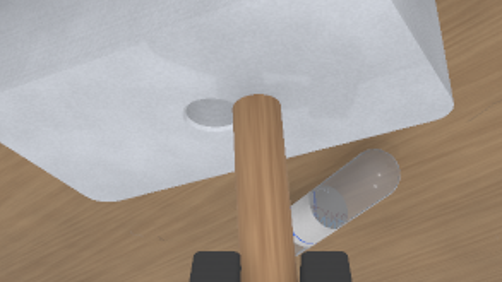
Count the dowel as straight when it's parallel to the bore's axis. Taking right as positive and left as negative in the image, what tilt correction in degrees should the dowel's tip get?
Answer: 5°

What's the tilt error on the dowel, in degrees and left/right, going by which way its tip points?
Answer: 5° left

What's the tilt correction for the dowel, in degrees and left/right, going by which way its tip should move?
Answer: 5° right

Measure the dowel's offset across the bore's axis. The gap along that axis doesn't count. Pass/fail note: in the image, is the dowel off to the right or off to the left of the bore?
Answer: Off to the right

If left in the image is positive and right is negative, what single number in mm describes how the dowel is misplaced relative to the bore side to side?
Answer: -10 mm

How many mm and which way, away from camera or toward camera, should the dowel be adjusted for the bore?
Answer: 8 mm away from the camera.
